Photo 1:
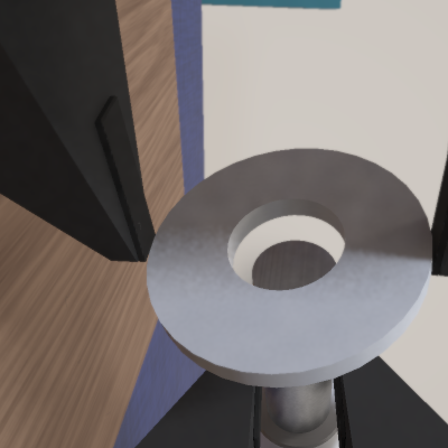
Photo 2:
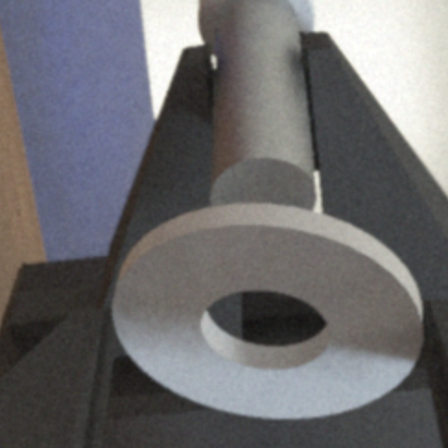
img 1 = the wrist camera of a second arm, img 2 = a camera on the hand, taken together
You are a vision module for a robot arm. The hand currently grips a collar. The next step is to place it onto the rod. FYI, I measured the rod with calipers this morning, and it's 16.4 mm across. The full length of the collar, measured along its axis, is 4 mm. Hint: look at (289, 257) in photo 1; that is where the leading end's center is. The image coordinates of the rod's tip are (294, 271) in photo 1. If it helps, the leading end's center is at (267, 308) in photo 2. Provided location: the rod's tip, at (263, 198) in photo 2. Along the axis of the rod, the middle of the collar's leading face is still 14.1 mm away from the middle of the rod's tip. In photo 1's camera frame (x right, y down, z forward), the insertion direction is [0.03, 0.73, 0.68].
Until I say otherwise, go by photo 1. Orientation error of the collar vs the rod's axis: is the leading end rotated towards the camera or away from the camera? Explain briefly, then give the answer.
Leading end at (289, 257)
10 mm back along its center line: (279, 215)
If it were straight, that would be at (287, 213)
The difference has a component of 1.9 px towards the camera
At about 4.69 px/mm, that's 1.9 / 4.69 = 0.4 mm
Its back end leans asin(0.4 / 10) = 2° that way, so its leading end points away from the camera
So: Away
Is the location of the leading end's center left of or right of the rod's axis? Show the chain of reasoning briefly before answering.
Leading end at (289, 257), rod at (294, 271)
Gap along the axis ≈ 14.1 mm
Pushed straight on, it lands at (291, 309)
Its miss has a component of 4.6 px left
Scale that way ≈ 5.41 px/mm
Offset = 4.6 / 5.41 = 0.9 mm
So: Left
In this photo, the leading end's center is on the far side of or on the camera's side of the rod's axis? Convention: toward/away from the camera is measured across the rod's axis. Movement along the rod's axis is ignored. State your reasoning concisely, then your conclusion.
Photo 1: leading end at (289, 257), rod at (294, 271)
Photo 2: leading end at (267, 308), rod at (263, 198)
Let g be the gap along the axis, d the offset away from photo 1's camera, and s the offset to the right in photo 1
s ≈ -0.8 mm
In photo 1 it looks 2.3 mm out along the axis: 0.64 g + 0.77 d = 2.3
In photo 2 it looks 16.0 mm out along the axis: 0.68 g - 0.73 d - 0.07 s = 16.0
Solving: g = 14.1 mm, d = -8.7 mm
So: Camera's side
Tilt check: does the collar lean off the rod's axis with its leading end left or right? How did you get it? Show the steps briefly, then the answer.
Leading end at (289, 257)
10 mm back along its center line: (279, 215)
If it were straight, that would be at (287, 213)
The difference has a component of 8.2 px left
At about 6.72 px/mm, that's 8.2 / 6.72 = 1.2 mm
Its back end leans asin(1.2 / 10) = 7° that way, so its leading end points right
So: Right
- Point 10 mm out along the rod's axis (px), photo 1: (293, 235)
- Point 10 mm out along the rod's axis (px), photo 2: (265, 245)
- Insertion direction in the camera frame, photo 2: [-0.01, -0.57, 0.82]
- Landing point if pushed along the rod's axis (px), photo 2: (265, 239)
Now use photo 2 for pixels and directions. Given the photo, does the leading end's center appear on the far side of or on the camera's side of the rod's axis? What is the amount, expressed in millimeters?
Far side, 8.8 mm
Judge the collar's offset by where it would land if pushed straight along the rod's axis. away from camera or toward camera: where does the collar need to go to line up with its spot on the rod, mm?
toward camera, 8.8 mm
